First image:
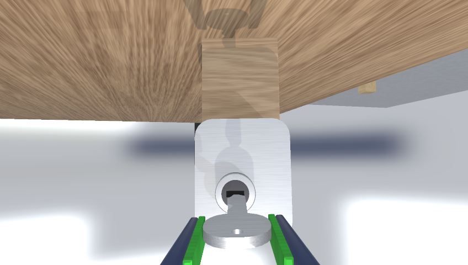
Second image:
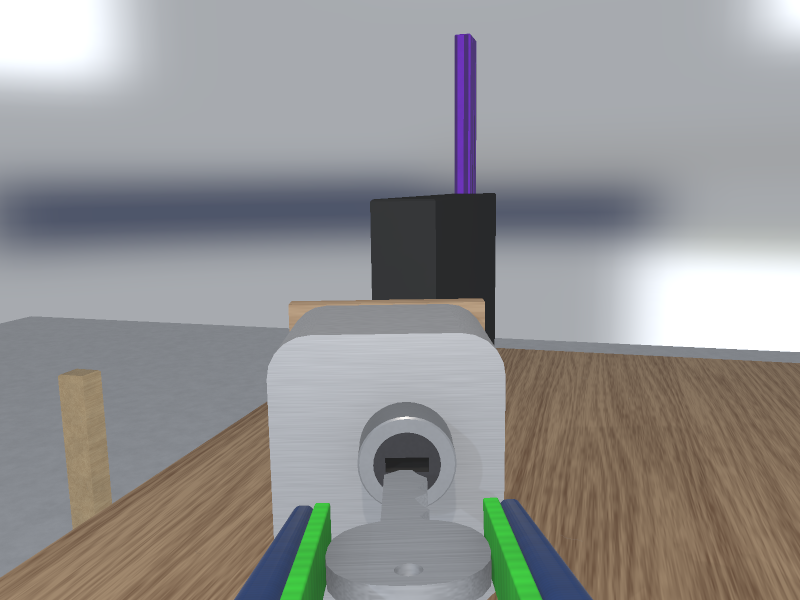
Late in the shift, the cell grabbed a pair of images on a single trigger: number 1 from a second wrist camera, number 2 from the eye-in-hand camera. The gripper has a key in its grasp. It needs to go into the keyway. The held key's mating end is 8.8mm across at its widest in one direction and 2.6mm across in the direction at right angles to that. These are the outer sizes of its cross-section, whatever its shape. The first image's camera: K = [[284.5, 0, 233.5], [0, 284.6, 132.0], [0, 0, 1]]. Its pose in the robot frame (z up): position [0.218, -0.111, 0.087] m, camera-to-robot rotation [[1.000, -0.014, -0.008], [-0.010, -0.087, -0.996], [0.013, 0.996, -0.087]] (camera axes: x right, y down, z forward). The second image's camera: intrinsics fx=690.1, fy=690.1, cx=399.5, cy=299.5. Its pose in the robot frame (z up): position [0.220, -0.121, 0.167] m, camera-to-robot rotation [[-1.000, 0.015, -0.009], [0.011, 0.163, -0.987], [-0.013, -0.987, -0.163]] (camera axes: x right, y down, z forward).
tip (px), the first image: (236, 197)
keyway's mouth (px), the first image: (235, 194)
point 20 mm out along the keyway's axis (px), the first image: (235, 199)
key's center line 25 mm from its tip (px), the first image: (236, 213)
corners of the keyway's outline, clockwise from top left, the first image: (226, 190), (244, 190), (244, 197), (226, 197)
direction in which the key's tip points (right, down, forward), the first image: [0.00, -0.04, 1.00]
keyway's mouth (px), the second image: (407, 464)
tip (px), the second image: (405, 476)
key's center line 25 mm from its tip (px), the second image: (407, 519)
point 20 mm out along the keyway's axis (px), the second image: (409, 507)
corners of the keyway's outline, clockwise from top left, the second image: (385, 458), (428, 457), (428, 471), (385, 472)
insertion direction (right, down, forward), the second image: [-0.01, -0.16, 0.99]
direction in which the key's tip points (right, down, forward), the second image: [0.00, -0.04, 1.00]
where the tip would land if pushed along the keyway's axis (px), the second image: (405, 462)
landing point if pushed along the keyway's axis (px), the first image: (236, 195)
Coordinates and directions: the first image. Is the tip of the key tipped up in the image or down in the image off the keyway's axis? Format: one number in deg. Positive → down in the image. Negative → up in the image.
-7
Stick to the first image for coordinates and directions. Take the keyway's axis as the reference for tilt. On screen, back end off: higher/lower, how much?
Lower, 7°
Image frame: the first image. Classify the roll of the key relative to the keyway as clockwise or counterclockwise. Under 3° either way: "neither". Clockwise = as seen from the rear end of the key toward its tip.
neither
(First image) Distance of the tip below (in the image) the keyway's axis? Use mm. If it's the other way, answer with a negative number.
0.7
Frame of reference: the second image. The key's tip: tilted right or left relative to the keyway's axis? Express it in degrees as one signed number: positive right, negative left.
0
